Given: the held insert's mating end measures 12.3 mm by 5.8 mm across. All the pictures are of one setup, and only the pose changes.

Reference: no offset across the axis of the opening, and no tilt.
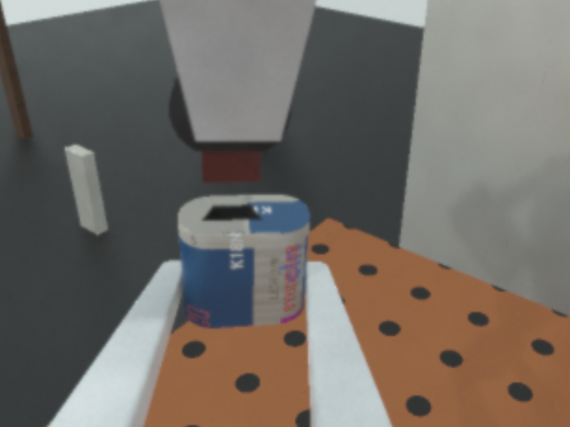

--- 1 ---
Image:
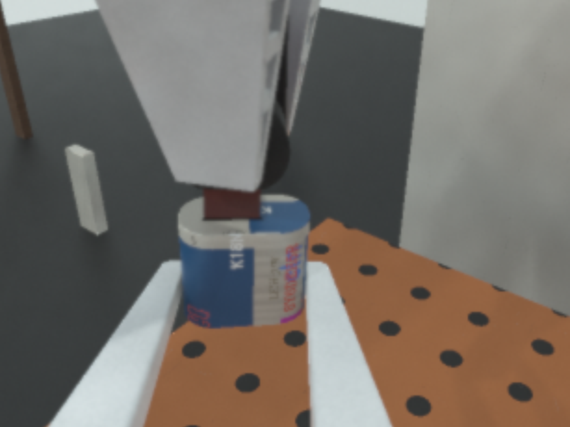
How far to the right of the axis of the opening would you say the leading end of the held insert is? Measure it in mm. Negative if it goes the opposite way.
0.0
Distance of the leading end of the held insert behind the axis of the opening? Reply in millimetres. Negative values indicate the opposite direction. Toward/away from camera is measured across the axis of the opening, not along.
0.0

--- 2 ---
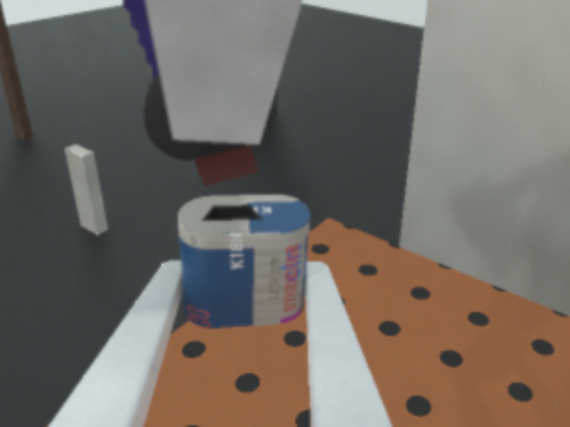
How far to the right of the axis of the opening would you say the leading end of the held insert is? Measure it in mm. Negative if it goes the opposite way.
0.0
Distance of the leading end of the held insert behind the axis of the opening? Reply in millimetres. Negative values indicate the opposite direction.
+2.2

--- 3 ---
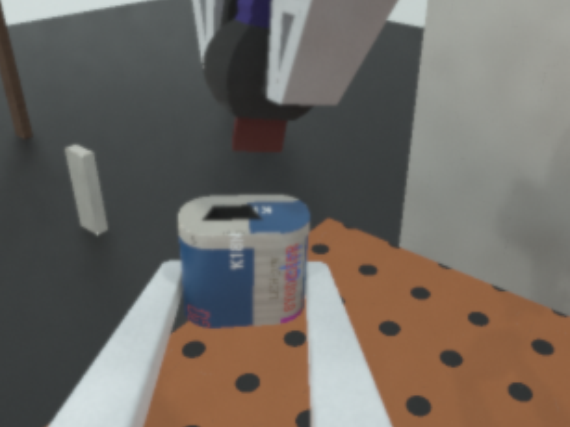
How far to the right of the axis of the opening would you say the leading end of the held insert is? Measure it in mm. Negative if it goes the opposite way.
+4.6
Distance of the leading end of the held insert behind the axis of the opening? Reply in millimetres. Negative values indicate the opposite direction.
+7.2
